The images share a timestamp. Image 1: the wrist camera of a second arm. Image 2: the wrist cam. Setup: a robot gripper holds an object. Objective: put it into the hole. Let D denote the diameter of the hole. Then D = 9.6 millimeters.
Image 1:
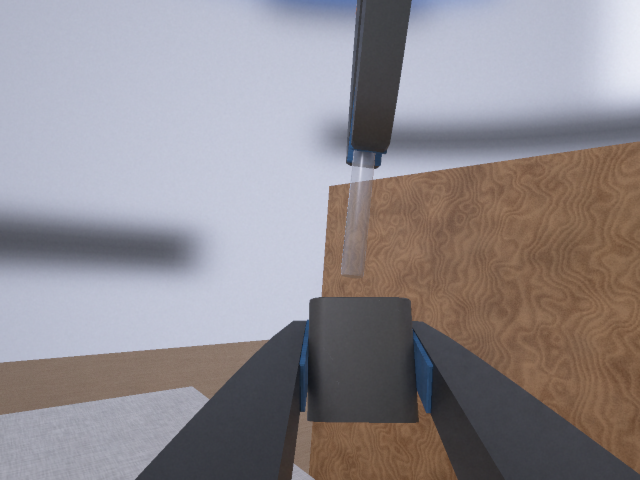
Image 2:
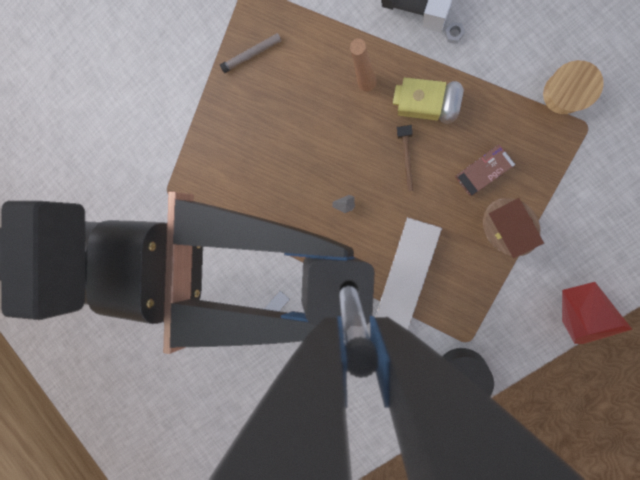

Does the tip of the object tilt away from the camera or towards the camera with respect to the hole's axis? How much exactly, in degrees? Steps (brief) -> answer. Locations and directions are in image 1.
Tip at (352, 276)
30 mm back along its center line: (359, 200)
If it were straight, that would be at (350, 203)
The difference has a component of 3.8 px towards the camera
At about 1.09 px/mm, that's 3.8 / 1.09 = 3.5 mm
Its rear end leans asin(3.5 / 30) = 7° that way, so its tip points away from the camera
Answer: away, 7 degrees
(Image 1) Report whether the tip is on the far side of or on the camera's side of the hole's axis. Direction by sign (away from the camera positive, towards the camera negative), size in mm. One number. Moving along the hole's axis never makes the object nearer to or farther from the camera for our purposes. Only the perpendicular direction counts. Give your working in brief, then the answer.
Image 1: tip at (352, 276), hole at (351, 308)
Image 2: tip at (348, 294), hole at (349, 290)
Let g be the gap along the axis, d the offset away from image 1's camera, and s the offset to the right in image 1
s ≈ 0.4 mm
In image 1 it looks 11.9 mm out along the axis: 0.98 g - 0.18 d = 11.9
In image 2 it looks 1.2 mm out along the axis: 0.25 g + 0.78 d + 0.58 s = 1.2
Solving: g = 11.7 mm, d = -2.5 mm
Answer: -2.5
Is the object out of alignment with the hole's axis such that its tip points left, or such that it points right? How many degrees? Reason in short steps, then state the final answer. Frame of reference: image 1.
Tip at (352, 276)
30 mm back along its center line: (359, 200)
If it were straight, that would be at (350, 203)
The difference has a component of 9.0 px right
At about 2.56 px/mm, that's 9.0 / 2.56 = 3.5 mm
Its rear end leans asin(3.5 / 30) = 7° that way, so its tip points left
Answer: left, 7 degrees
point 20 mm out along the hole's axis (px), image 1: (350, 256)
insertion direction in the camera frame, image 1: [-0.01, 0.94, -0.34]
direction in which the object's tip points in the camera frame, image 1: [-0.12, 0.97, -0.22]
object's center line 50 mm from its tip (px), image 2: (356, 334)
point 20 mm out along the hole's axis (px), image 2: (357, 297)
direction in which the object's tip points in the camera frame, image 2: [0.01, -0.15, 0.99]
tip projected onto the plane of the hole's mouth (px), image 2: (344, 290)
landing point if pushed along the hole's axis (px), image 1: (352, 307)
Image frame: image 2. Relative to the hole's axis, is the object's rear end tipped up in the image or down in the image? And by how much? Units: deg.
down, 6 degrees
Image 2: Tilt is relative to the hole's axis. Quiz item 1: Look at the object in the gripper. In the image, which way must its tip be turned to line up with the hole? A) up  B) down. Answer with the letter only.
B
